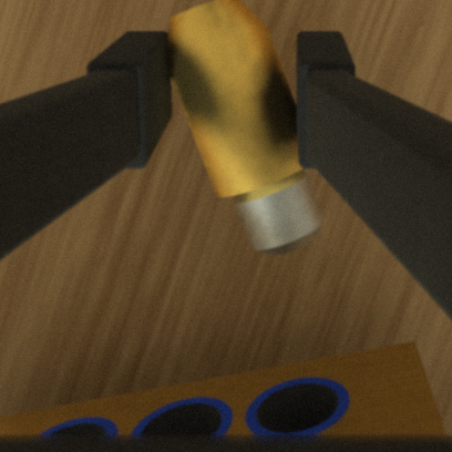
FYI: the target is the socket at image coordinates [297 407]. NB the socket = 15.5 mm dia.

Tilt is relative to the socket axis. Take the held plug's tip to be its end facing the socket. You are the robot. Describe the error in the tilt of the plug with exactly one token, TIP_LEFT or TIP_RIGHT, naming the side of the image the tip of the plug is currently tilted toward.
TIP_RIGHT
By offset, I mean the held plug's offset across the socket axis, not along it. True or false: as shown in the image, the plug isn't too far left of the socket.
True
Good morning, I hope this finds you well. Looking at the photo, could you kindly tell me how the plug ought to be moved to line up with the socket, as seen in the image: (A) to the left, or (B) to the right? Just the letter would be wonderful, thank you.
A
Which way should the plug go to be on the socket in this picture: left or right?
left
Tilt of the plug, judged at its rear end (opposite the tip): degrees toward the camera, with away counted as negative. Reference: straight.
-5.5°
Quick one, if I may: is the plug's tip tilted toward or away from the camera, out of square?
Toward
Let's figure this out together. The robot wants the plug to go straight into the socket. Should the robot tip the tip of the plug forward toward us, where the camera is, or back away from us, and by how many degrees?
Back away from us, 5.5 degrees.
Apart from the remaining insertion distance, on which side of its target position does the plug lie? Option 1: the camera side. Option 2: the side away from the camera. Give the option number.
2
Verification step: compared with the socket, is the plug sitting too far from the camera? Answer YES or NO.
YES
